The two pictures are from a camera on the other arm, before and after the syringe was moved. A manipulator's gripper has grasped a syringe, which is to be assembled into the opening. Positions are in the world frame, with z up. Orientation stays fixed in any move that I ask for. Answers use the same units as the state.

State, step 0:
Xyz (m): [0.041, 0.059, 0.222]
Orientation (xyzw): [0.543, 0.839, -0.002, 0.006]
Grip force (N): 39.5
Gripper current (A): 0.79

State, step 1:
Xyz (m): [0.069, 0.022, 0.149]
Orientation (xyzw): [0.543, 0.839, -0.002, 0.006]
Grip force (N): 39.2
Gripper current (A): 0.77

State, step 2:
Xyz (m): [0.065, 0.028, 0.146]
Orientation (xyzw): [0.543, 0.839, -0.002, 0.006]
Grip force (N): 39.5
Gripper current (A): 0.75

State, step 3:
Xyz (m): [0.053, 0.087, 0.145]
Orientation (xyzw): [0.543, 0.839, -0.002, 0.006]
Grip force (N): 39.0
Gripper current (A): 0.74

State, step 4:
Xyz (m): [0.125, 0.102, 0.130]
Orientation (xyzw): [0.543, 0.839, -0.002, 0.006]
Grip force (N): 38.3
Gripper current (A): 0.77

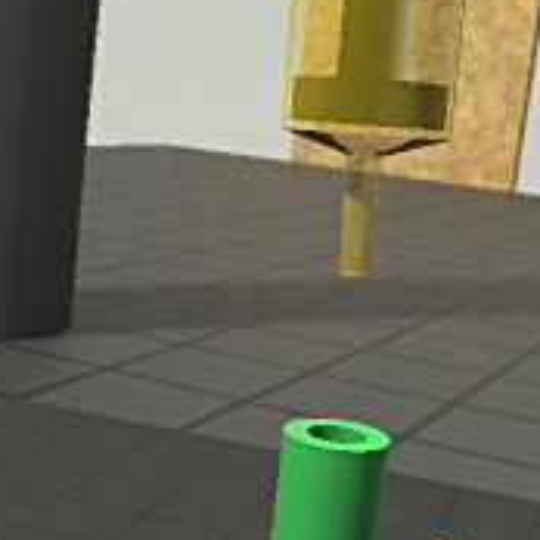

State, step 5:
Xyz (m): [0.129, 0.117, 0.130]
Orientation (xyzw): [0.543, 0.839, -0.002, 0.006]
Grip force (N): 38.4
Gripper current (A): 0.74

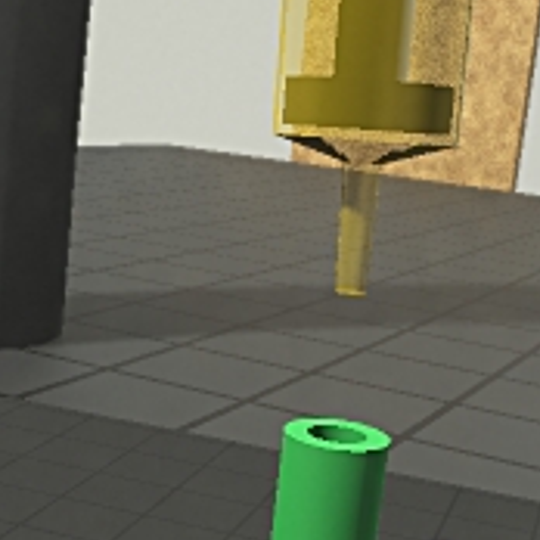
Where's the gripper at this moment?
[0.129, 0.117, 0.130]

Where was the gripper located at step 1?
[0.069, 0.022, 0.149]
